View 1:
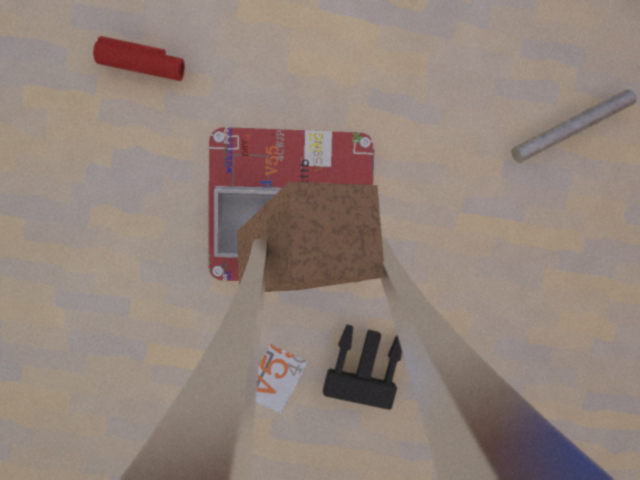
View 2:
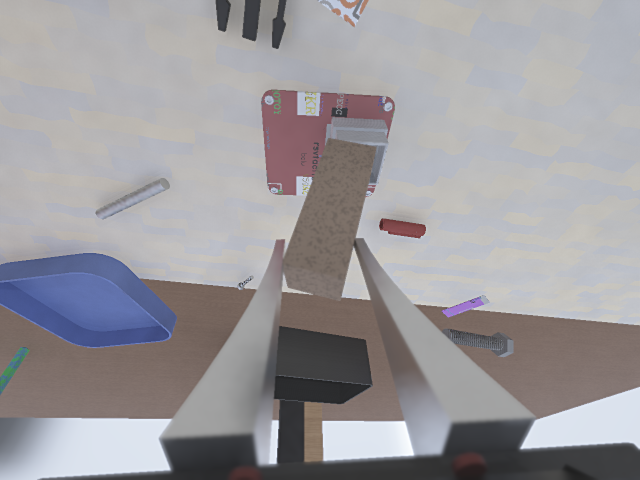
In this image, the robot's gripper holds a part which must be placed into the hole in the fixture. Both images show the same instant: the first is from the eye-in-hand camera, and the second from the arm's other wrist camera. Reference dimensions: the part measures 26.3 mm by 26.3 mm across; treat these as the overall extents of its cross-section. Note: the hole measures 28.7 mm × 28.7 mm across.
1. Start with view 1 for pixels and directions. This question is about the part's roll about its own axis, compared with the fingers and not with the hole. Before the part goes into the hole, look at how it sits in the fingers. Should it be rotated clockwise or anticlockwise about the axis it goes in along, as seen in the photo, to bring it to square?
It should be rotated clockwise.
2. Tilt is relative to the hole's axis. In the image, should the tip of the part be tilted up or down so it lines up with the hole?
up
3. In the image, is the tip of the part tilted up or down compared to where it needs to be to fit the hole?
down
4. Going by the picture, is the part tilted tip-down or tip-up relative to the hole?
tip-down
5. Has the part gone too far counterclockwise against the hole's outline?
Yes
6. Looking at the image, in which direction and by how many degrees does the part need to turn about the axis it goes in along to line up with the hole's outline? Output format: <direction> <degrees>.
clockwise 2
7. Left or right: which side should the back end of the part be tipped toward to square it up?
Left
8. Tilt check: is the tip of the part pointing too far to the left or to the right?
left
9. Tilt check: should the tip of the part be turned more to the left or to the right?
right
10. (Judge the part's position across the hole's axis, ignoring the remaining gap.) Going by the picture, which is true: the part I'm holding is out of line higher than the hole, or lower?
lower
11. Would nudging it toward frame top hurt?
No
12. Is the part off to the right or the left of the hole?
It's off to the right.
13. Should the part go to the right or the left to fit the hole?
It should go to the left.
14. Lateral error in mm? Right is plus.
10 mm
